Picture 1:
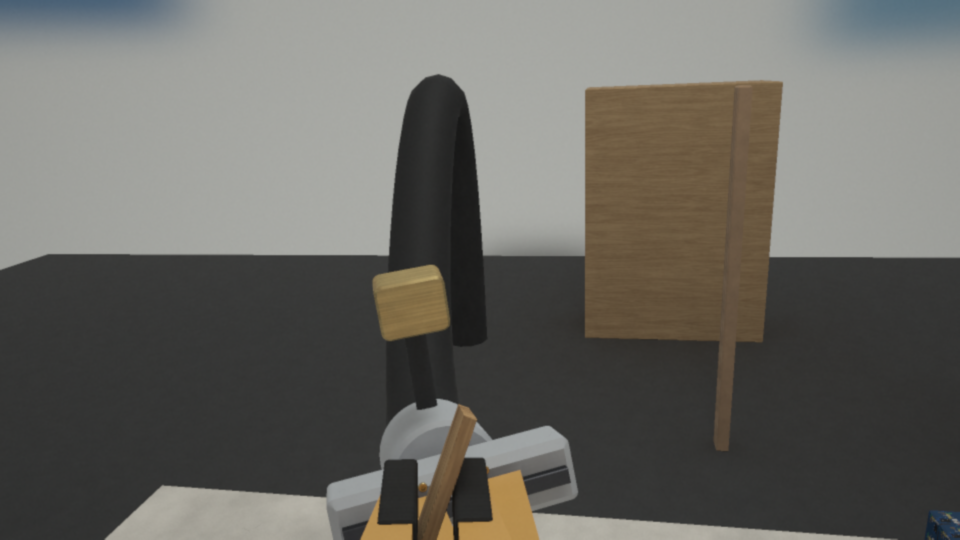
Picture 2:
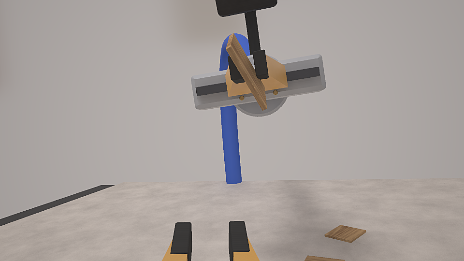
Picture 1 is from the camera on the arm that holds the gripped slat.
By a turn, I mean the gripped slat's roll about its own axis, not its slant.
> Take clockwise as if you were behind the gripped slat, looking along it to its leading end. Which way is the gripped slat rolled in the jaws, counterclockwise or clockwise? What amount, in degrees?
20° clockwise
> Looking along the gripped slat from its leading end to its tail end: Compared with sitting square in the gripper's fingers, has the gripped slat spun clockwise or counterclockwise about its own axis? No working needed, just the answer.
Counterclockwise
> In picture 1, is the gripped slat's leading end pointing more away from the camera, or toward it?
Away
